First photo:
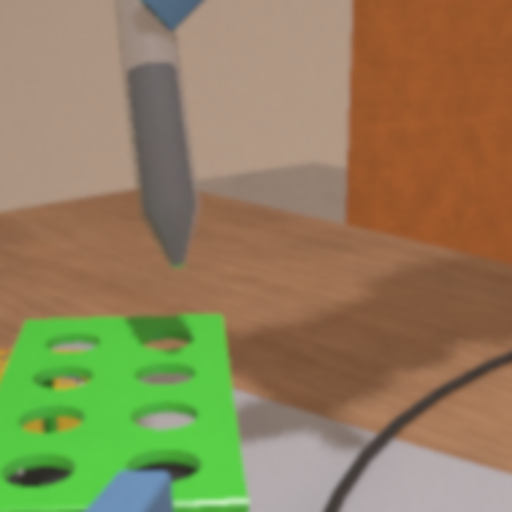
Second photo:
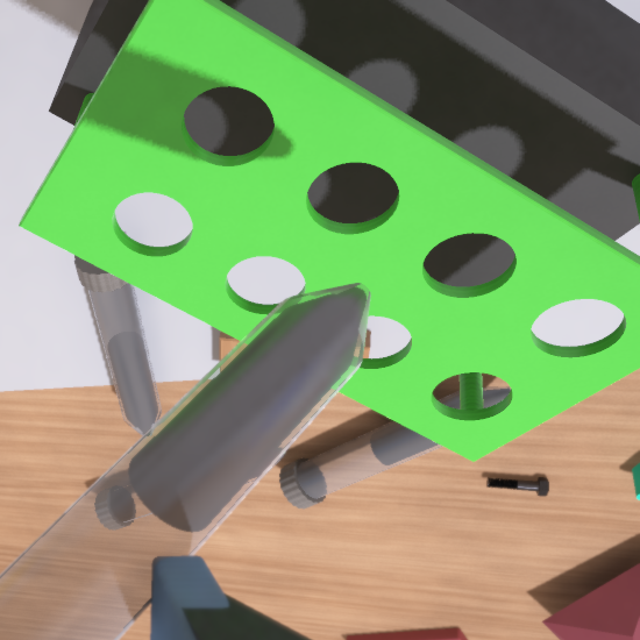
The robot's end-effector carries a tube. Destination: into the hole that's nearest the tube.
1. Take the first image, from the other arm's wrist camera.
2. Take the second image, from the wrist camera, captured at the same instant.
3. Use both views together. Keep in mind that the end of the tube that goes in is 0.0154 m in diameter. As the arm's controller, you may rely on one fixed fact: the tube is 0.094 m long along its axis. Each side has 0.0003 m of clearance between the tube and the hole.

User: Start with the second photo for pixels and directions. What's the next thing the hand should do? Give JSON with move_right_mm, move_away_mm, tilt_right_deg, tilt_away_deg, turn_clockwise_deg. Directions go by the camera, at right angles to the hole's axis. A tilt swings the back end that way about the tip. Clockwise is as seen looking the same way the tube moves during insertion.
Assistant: {"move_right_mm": -2.1, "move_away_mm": 3.6, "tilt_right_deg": 25, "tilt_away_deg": 10, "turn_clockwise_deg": 0}
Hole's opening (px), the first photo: (165, 373)
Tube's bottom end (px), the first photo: (178, 266)
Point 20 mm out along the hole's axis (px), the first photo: (162, 298)
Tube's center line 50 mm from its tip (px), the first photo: (152, 79)
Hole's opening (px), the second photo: (351, 199)
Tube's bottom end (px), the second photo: (359, 293)
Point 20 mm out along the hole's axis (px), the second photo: (346, 275)
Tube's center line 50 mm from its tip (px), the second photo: (178, 483)
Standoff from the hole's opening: 28.0 mm
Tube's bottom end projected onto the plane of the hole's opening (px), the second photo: (365, 182)
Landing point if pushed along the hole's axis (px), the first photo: (181, 372)

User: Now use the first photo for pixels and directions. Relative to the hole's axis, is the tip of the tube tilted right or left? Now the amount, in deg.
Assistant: Right, 7°

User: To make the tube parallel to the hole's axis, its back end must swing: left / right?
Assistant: Right
